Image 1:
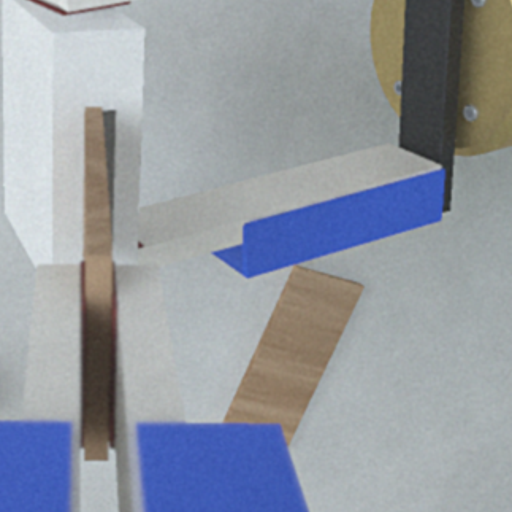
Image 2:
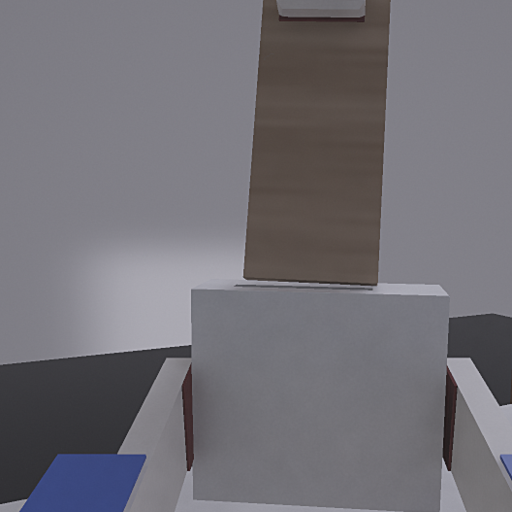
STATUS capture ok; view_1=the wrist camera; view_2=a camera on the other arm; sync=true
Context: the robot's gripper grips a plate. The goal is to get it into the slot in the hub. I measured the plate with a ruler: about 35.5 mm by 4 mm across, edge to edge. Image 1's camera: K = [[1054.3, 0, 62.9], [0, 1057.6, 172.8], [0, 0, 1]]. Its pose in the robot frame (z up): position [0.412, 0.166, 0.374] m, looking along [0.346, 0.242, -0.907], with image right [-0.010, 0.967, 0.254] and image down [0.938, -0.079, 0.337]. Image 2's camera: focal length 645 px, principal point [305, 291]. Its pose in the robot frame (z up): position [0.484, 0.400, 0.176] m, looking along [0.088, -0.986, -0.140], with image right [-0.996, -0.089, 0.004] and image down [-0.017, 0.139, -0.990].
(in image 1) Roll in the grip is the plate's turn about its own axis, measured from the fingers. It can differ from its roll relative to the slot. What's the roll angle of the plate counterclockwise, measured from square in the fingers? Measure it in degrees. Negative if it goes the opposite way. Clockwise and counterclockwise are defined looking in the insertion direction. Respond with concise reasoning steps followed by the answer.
Across its leading end, its midline runs from [83, 180] to [100, 180]
Square in the fingers, that would run from [83, 180] to [100, 180]
So it's rolled about 0°
Answer: 0
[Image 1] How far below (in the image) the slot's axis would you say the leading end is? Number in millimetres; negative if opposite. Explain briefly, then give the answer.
Leading end at [92, 180], slot at [105, 184]
Gap along the axis ≈ 1.0 mm
Pushed straight in, it lands at [90, 179]
Its miss has a component of 6.3 px toward the top of the picture
Scale that way ≈ 4.02 px/mm
Offset = 6.3 / 4.02 = 1.6 mm
Answer: -1.6
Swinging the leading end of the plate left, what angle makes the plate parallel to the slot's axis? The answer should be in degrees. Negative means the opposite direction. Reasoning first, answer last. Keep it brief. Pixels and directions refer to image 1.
Leading end at [92, 180]
50 mm back along its center line: [94, 267]
If it were straight, that would be at [165, 269]
The difference has a component of 67.9 px left
At about 5.09 px/mm, that's 67.9 / 5.09 = 13.3 mm
Its tail end leans asin(13.3 / 50) = 15° that way, so its leading end points right
Answer: +15
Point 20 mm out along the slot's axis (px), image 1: [131, 215]
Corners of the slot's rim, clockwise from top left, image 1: [97, 110], [116, 109], [112, 253], [94, 255]
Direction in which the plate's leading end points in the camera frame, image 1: [0.02, -0.32, 0.95]
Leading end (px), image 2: [310, 282]
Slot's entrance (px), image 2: [303, 287]
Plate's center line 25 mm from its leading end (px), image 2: [315, 190]
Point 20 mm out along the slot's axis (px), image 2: [304, 209]
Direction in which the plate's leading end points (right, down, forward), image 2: [-0.06, 0.99, -0.13]
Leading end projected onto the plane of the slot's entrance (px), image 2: [310, 285]
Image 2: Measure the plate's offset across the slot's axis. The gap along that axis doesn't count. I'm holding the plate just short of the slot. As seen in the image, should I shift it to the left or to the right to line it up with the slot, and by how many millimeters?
To the left, 1.8 mm
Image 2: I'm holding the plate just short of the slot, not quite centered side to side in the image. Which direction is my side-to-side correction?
Leftward.
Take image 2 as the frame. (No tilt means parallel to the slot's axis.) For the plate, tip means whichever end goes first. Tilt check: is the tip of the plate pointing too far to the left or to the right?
left
